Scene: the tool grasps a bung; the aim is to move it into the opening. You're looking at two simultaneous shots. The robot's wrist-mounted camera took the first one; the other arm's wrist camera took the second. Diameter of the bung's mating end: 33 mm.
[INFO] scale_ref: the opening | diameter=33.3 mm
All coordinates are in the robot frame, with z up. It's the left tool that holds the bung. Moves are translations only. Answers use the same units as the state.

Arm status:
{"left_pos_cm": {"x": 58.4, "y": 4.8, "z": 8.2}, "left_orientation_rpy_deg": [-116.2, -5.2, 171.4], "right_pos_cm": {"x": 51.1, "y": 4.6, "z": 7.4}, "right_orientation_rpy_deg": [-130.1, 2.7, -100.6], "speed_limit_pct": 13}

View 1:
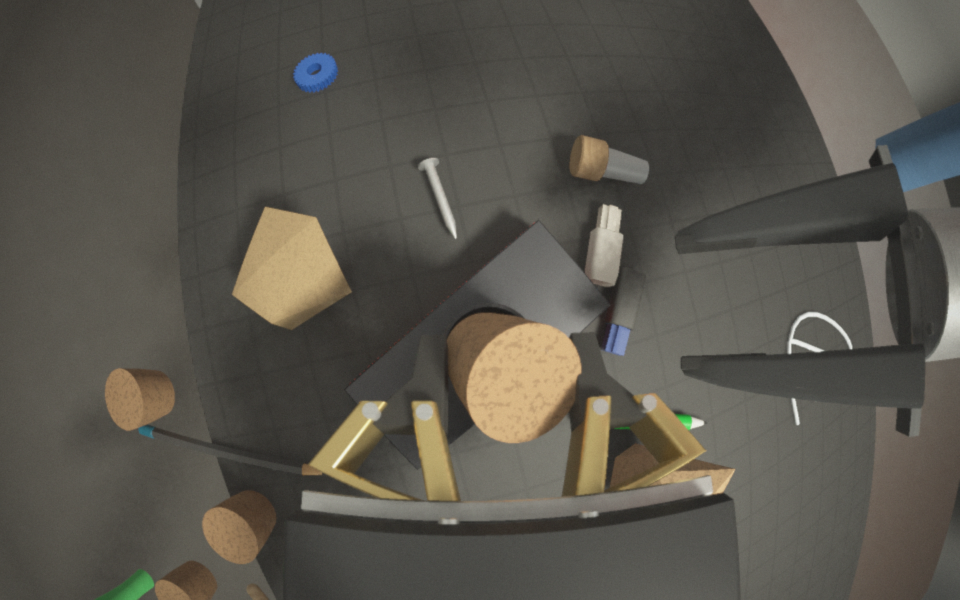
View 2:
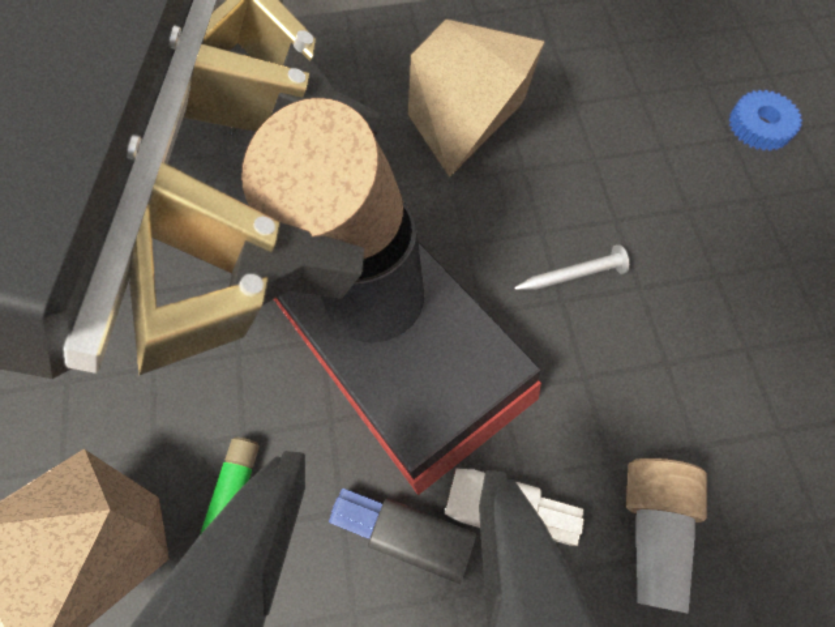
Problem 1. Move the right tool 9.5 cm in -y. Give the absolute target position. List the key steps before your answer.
Now at {"x": 51.1, "y": 4.6, "z": 7.4}
Move by {"x": 0.0, "y": -9.5, "z": 0.0}
x: 51.1 + 0.0 = 51.1
y: 4.6 - 9.5 = -4.9
z: 7.4 + 0.0 = 7.4
So: {"x": 51.1, "y": -4.9, "z": 7.4}
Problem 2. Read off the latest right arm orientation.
[-130.1, 2.7, -100.6]
